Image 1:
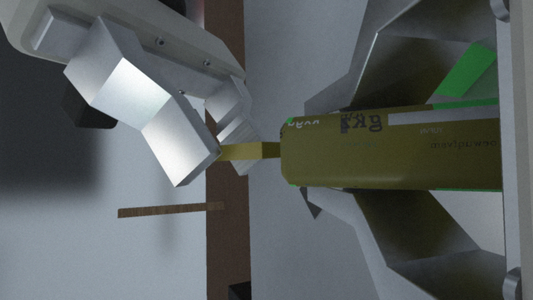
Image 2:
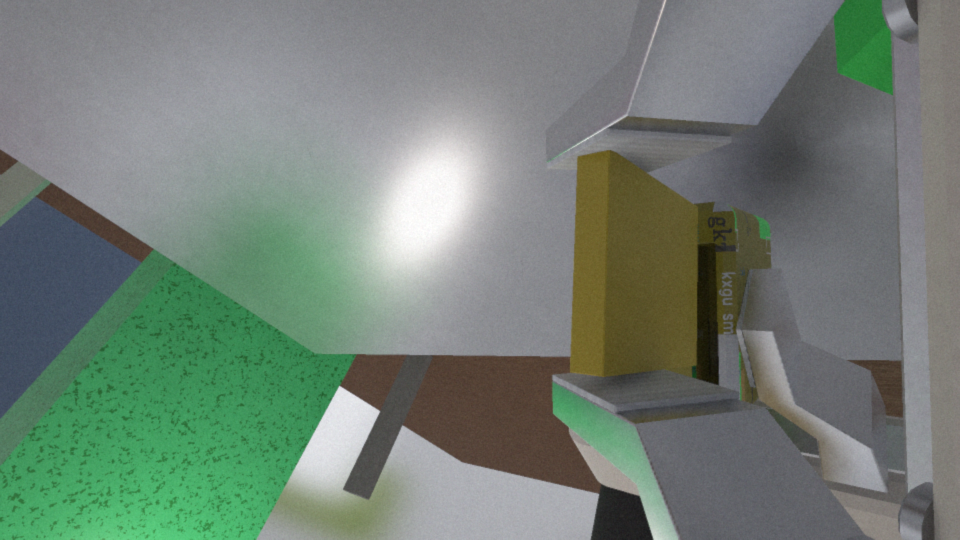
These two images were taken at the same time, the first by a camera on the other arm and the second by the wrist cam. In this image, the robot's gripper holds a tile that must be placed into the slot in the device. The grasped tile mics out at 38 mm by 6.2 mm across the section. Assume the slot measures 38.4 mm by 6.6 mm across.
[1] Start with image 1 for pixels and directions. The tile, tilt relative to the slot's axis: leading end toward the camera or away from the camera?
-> toward

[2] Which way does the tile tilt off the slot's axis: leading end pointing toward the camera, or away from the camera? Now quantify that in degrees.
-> toward, 7 degrees

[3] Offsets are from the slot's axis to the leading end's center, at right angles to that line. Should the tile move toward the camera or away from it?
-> toward

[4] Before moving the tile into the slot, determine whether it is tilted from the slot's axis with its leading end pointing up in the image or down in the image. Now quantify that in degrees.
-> up, 1 degree

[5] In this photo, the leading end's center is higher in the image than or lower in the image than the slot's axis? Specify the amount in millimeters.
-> lower, 1.3 mm

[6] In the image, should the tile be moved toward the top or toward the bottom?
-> Top

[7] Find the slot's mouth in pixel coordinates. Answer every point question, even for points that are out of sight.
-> (308, 145)

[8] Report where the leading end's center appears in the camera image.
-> (287, 149)

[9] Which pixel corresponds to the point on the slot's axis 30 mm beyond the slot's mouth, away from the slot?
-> (238, 148)

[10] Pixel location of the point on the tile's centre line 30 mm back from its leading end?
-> (232, 153)

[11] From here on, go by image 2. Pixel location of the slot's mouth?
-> (703, 317)

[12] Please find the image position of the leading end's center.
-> (683, 284)

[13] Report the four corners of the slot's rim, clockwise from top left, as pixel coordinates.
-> (688, 244), (715, 242), (719, 392), (692, 388)

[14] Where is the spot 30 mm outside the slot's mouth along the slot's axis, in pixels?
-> (664, 329)

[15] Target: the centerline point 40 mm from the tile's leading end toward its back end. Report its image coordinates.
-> (609, 265)

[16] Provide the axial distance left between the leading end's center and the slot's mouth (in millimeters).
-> 11.7 mm

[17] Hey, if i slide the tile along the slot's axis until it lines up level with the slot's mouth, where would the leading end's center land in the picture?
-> (697, 283)

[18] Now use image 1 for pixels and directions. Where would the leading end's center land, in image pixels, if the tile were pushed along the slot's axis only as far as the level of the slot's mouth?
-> (315, 148)
